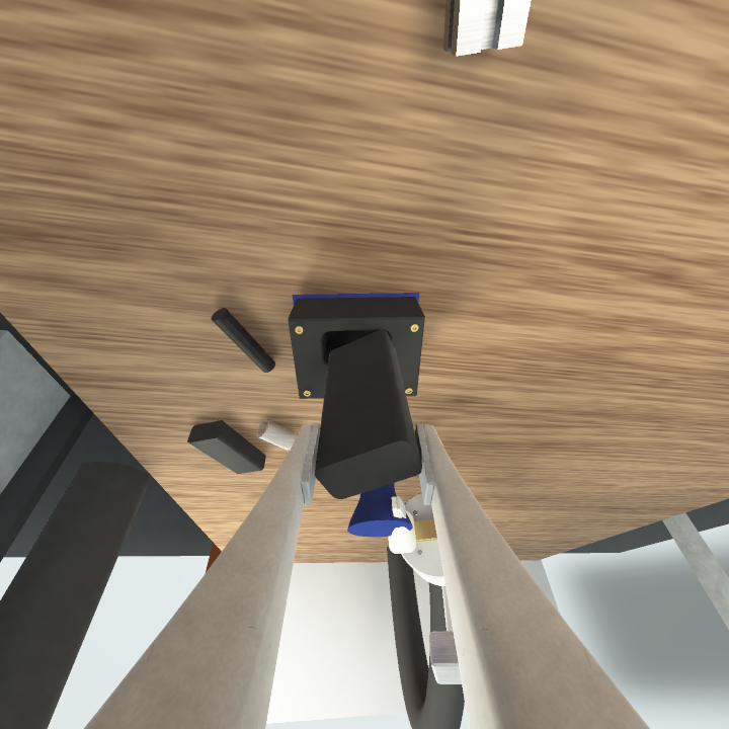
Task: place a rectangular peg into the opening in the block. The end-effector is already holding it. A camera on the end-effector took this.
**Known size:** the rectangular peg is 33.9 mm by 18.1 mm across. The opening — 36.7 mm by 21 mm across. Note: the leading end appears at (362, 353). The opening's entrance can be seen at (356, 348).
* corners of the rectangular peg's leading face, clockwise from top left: (326, 352), (384, 327), (397, 354), (342, 377)
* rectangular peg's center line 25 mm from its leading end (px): (364, 380)
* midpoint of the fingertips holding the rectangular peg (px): (367, 433)
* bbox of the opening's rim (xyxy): [321, 330, 390, 365]
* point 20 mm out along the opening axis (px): (357, 368)
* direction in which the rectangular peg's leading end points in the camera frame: [-0.03, -0.54, 0.84]
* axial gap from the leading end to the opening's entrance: 3 mm
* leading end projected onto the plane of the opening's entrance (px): (362, 351)
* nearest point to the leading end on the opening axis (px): (356, 351)
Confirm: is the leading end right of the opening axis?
yes
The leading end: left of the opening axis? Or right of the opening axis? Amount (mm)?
3 mm right
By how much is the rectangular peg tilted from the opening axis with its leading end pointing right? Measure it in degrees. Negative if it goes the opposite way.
0
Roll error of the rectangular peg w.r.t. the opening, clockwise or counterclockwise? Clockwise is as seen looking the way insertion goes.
counterclockwise
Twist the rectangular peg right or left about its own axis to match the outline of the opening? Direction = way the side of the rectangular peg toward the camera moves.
right
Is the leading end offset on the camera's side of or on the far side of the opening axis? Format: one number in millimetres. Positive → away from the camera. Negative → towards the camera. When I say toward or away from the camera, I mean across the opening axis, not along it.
+2
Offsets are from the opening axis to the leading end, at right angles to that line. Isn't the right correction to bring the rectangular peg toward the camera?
Yes
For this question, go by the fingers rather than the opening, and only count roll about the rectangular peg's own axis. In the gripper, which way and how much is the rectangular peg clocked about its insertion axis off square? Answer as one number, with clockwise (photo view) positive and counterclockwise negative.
-25°
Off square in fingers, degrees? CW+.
-25°
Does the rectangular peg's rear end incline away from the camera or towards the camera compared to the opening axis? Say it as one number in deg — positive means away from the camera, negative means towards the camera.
+1
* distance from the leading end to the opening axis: 4 mm
